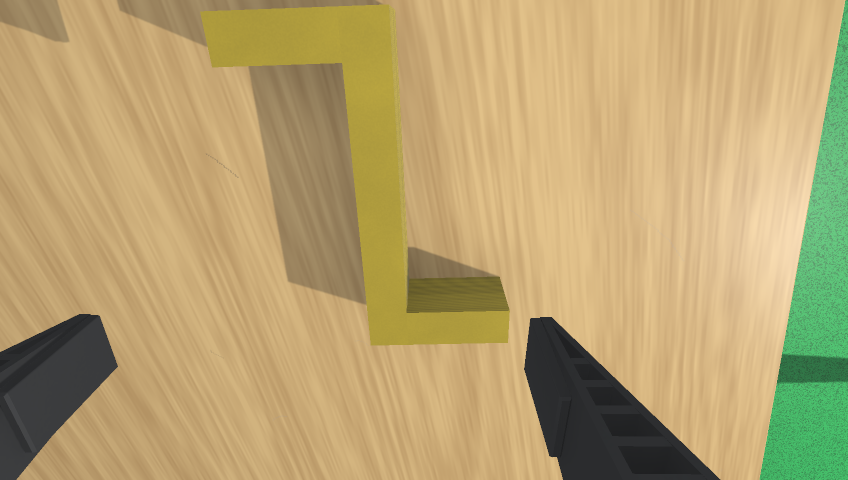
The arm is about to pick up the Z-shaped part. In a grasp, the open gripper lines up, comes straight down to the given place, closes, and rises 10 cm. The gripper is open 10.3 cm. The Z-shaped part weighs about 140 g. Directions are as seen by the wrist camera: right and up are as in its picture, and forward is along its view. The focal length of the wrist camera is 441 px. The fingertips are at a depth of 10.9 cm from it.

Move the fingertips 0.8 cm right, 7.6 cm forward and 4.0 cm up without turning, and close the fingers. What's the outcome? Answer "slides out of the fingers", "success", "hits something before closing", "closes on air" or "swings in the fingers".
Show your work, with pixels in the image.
Open fingertips: [257, 203] and [503, 205]
Their height above the table: 3.6 cm
Way in: clear.
Between the pads: nothing. They close 0.3 cm short of it.
Answer: closes on air
